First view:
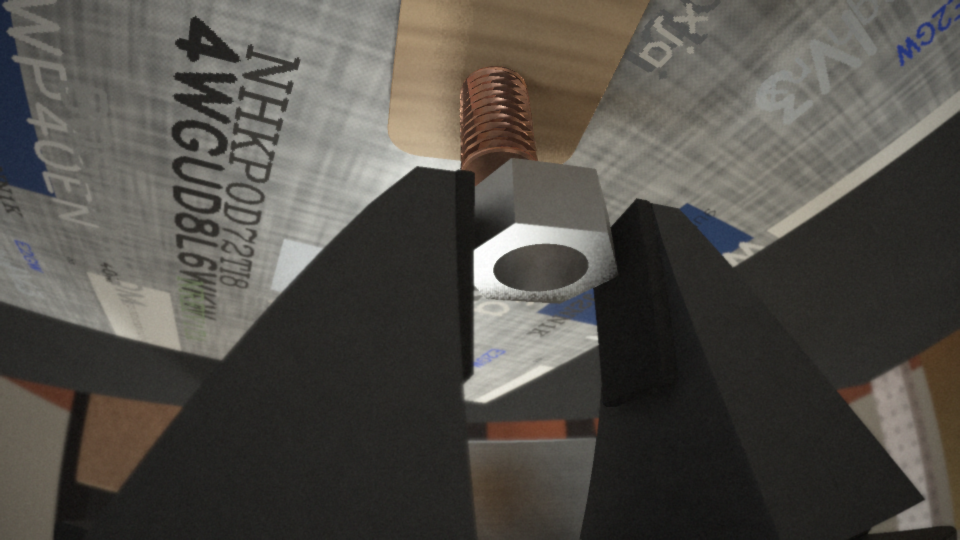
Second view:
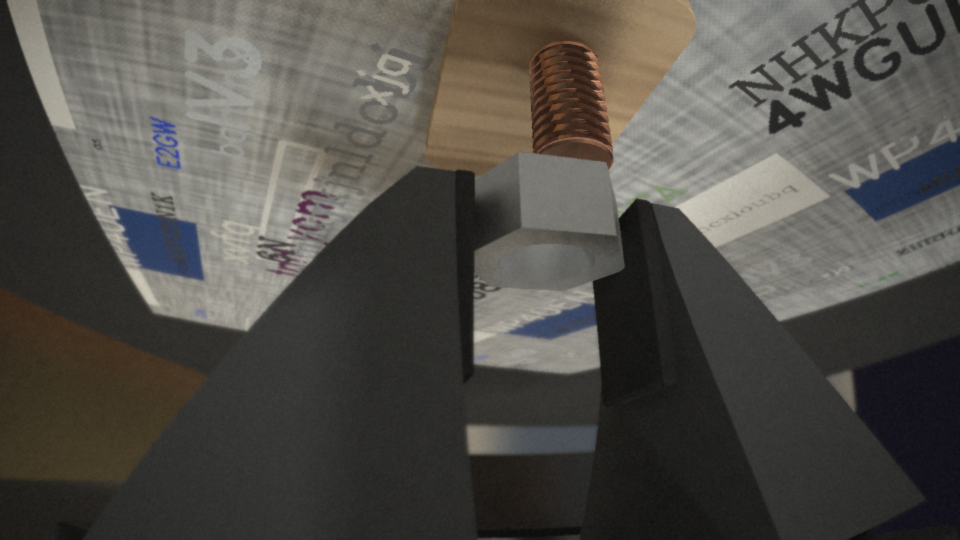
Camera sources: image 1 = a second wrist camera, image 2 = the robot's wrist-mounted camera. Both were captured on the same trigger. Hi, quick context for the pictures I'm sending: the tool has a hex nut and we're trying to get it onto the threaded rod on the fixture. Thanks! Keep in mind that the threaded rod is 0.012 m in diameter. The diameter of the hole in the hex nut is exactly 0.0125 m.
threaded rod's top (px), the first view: (500, 177)
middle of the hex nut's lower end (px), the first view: (535, 206)
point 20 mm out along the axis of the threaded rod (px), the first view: (507, 299)
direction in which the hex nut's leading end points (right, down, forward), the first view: [0.00, -0.87, 0.49]
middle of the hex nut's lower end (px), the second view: (542, 194)
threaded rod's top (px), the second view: (573, 164)
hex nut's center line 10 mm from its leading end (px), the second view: (546, 262)
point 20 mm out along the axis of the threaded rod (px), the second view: (582, 299)
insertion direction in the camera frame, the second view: [0.03, -0.94, 0.35]
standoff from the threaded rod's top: 5 mm
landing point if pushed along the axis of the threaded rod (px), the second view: (540, 162)
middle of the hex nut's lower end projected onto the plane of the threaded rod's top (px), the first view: (532, 178)
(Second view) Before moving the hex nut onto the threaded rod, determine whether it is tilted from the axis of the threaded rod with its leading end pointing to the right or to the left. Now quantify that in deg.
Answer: left, 1°
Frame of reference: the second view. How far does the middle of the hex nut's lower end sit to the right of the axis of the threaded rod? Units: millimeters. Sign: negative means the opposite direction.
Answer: -5
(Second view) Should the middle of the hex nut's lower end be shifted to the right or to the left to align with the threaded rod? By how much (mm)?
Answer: right, 5 mm
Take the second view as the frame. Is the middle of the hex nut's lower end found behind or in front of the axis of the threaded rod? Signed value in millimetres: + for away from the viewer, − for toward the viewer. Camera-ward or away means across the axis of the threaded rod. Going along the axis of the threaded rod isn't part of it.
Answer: -1
